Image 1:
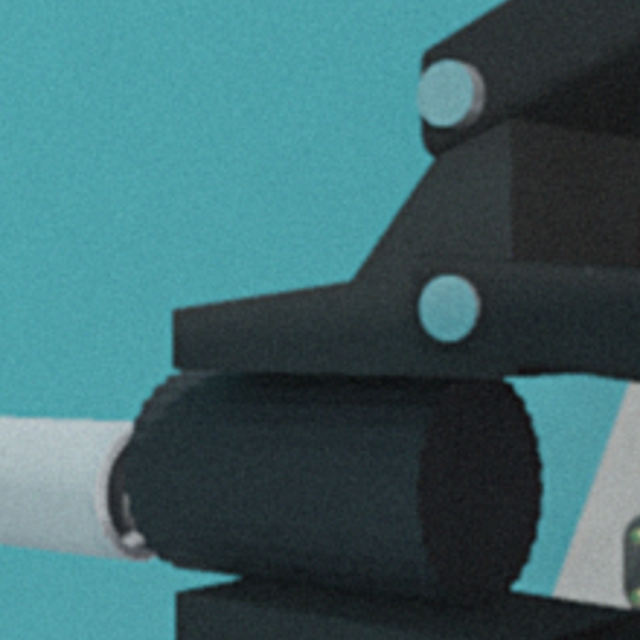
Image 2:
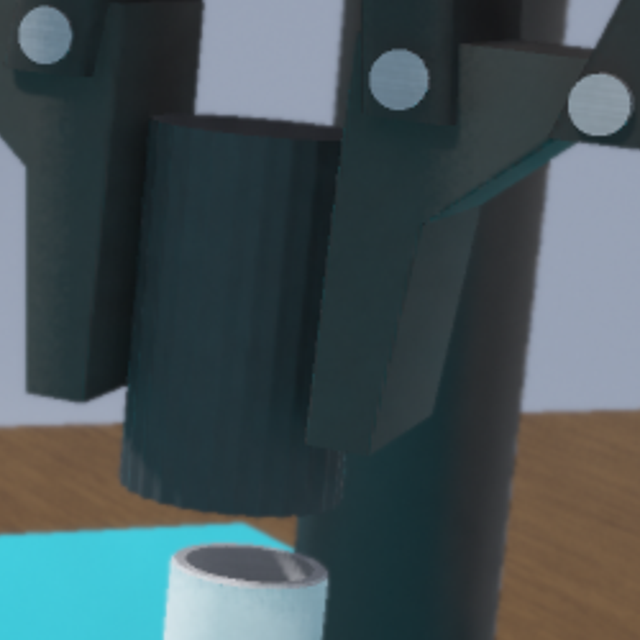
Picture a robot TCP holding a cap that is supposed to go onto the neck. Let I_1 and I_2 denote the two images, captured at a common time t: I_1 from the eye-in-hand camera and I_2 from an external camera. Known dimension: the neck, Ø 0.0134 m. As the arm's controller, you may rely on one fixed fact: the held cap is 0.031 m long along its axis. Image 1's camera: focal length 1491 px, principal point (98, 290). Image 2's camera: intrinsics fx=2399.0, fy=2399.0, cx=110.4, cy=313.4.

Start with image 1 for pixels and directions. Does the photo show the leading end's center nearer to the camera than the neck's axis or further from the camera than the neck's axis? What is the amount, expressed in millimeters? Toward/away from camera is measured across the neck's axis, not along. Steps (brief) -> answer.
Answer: Image 1: leading end at (194, 468), neck at (146, 492)
Image 2: leading end at (229, 488), neck at (249, 563)
Let g be the gap along the axis, d the offset away from image 1's camera, and s the offset downward in image 1
s ≈ -2.5 mm
In image 1 it looks 4.4 mm out along the axis: 0.72 g + 0.69 d + 0.01 s = 4.4
In image 2 it looks 6.1 mm out along the axis: 0.97 g + 0.24 d - 0.11 s = 6.1
Solving: g = 6.0 mm, d = 0.2 mm
Final answer: 0.2 mm further
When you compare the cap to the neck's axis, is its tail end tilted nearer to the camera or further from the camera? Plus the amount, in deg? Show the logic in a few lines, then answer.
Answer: If it were straight, the cap would be seen about 48° from end-on
It's seen about 48° from end-on
Its tail end leans 48 - 48 = 0°
Final answer: 0°
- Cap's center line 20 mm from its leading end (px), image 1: (370, 479)
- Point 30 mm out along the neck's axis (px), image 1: (408, 513)
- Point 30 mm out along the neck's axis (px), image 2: (283, 212)
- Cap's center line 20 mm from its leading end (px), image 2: (251, 255)
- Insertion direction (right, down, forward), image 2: [-0.08, 0.98, 0.16]
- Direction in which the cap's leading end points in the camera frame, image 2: [-0.08, 0.98, 0.16]
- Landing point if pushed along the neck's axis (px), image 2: (223, 557)
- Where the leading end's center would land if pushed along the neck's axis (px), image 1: (148, 465)
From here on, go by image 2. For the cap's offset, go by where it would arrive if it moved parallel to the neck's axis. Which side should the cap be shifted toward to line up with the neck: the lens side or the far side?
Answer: the lens side
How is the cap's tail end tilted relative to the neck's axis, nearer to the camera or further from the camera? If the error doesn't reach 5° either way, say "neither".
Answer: neither
